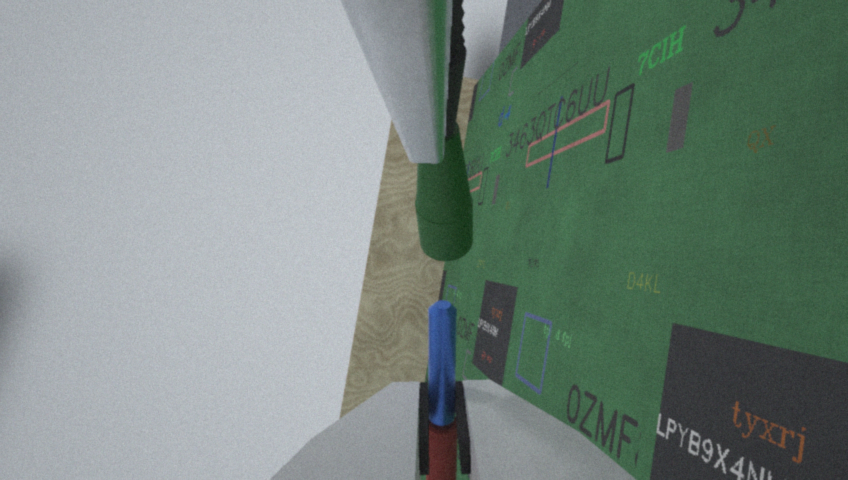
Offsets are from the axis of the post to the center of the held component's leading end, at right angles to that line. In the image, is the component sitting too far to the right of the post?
Yes
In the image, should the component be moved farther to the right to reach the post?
No
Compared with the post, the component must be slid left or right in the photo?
Left
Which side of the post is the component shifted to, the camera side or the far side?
The far side, 3.7 mm.
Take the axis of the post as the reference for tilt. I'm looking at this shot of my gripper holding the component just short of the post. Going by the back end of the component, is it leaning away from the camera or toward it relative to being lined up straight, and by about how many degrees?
Toward the camera, 29°
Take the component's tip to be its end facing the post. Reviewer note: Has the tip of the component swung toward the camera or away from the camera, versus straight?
The tip has swung 29° away from the camera.
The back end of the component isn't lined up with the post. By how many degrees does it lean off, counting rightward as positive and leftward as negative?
-3°
